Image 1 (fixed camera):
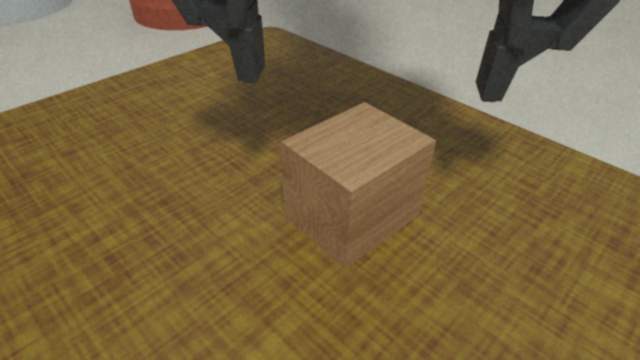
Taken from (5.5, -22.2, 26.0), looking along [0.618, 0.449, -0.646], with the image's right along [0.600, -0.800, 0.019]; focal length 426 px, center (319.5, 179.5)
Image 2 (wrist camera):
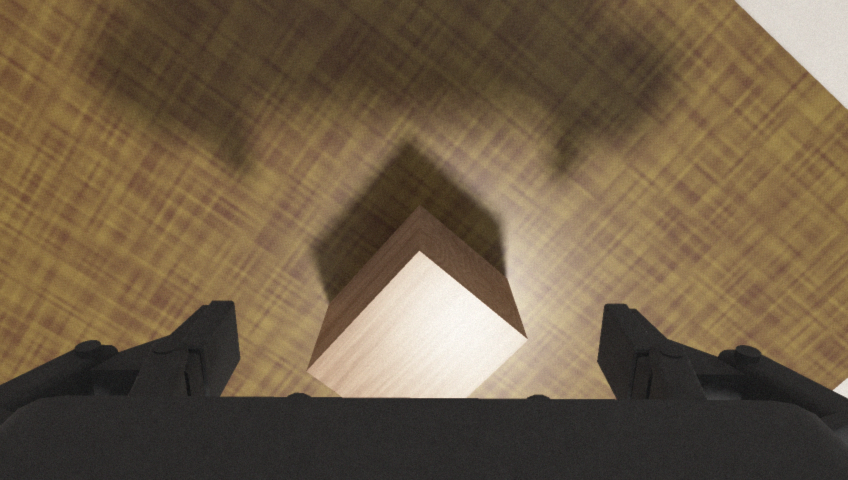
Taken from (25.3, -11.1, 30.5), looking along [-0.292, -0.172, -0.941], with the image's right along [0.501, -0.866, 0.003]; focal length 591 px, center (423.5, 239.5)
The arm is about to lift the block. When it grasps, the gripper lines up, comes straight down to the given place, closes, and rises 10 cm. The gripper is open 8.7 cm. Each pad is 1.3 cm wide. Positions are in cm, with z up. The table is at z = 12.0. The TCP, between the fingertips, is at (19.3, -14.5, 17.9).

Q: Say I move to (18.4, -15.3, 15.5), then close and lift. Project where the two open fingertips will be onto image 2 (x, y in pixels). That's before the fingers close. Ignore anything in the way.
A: (276, 323) and (581, 326)

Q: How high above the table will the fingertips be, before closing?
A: 3.5 cm

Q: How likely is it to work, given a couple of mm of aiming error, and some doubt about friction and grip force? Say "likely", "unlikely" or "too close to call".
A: likely
